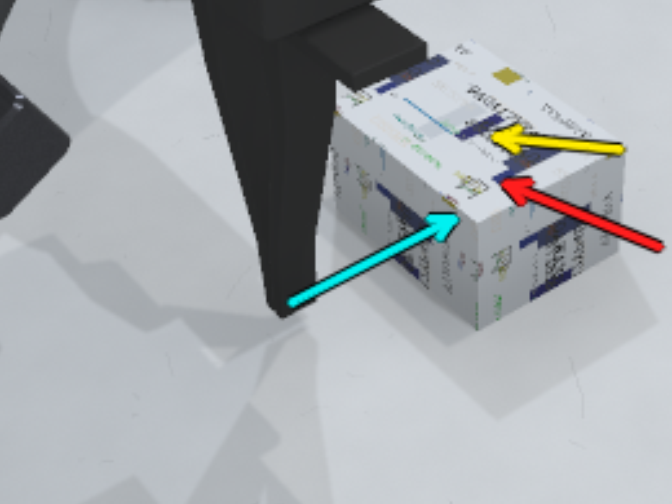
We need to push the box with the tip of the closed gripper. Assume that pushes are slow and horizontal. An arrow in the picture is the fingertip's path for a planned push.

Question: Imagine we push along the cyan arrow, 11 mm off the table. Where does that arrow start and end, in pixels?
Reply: From (292, 302) to (453, 218)

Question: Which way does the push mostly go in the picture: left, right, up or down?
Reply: right

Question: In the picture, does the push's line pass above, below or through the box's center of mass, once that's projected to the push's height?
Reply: Through it

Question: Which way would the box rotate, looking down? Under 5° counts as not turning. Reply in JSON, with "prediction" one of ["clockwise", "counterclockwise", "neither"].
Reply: {"prediction": "neither"}
